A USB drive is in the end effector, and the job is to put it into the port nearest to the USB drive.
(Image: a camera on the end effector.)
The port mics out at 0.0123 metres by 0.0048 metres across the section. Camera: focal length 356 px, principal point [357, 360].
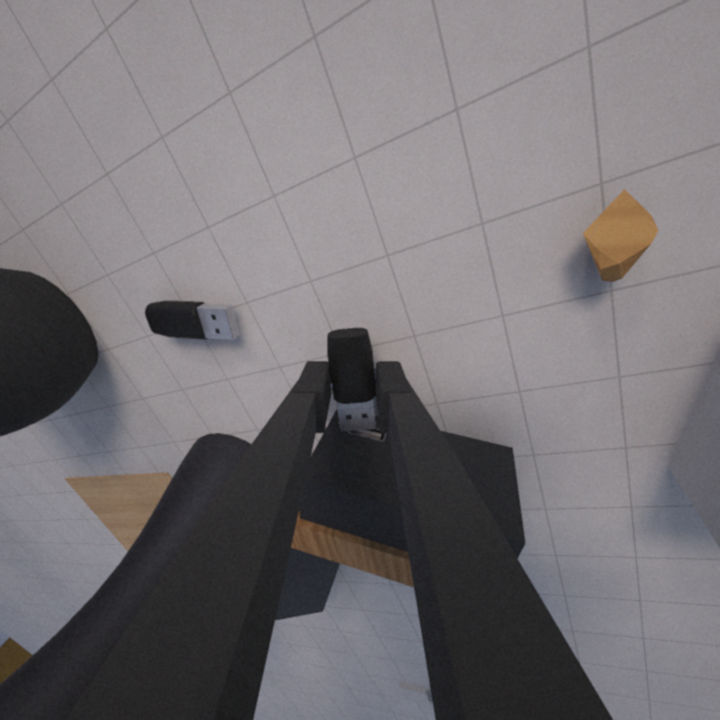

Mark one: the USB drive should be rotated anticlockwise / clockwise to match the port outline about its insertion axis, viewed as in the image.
clockwise

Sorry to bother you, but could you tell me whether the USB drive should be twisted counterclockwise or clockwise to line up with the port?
Clockwise

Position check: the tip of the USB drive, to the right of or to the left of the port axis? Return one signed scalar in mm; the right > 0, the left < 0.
-3

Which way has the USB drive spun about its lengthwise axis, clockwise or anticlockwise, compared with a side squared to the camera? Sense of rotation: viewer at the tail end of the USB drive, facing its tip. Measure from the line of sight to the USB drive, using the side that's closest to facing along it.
clockwise

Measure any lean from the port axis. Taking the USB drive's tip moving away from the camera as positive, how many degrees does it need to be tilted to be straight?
6°

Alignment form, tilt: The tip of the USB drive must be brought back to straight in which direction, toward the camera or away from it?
The tip must be brought back 6° away from the camera.

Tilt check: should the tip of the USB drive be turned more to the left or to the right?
left

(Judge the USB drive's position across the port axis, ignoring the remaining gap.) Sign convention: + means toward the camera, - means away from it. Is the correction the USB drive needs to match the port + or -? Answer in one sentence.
The correction is -.

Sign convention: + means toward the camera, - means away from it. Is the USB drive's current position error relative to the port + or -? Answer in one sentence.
The error is +.

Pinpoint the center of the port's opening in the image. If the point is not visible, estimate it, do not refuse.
[367, 431]

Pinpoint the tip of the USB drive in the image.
[358, 426]

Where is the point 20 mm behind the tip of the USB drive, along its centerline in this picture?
[352, 374]

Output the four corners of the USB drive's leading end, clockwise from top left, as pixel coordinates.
[341, 424], [375, 421], [376, 429], [340, 432]

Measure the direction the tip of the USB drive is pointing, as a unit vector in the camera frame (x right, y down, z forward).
[0.10, 0.91, 0.41]

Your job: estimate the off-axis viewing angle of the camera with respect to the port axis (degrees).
48 degrees

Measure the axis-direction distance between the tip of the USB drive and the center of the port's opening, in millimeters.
3 mm

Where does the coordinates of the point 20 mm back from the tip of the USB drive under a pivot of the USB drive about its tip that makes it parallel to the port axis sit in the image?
[362, 378]

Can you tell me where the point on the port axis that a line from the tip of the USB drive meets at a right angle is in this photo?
[368, 424]

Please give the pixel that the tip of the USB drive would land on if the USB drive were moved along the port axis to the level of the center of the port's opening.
[357, 434]

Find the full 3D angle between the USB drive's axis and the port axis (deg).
11 degrees
